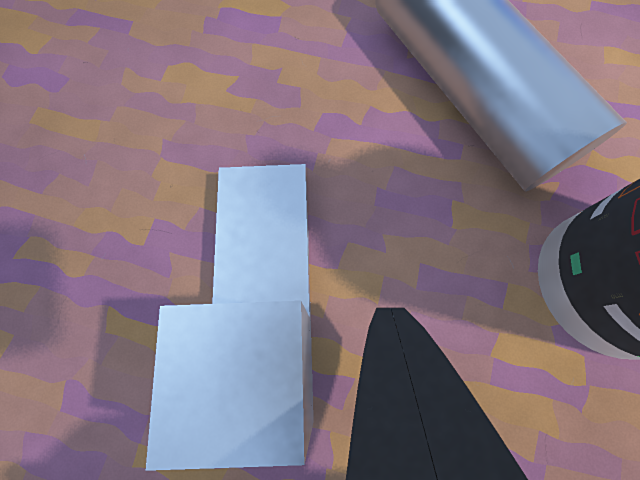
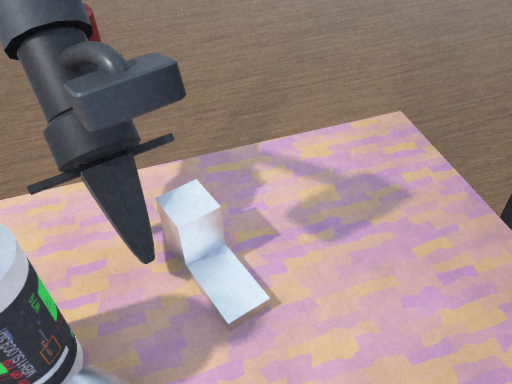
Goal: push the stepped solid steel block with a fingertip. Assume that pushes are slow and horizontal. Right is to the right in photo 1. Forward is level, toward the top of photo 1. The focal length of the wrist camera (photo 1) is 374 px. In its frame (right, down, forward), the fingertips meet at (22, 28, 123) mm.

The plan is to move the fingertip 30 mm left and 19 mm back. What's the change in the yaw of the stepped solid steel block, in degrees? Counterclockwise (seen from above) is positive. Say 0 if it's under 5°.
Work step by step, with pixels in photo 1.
The push goes from (387, 325) to (295, 387).
In photo 1, it goes mostly left.
The center of mass is at (254, 333). Projected to the push's height, it's at (250, 332).
The push's line passes below the center of mass.
Pushing left, below the center of mass, turns it clockwise.
Answer: -19

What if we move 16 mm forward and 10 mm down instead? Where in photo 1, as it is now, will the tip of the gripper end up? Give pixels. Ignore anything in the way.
(381, 282)
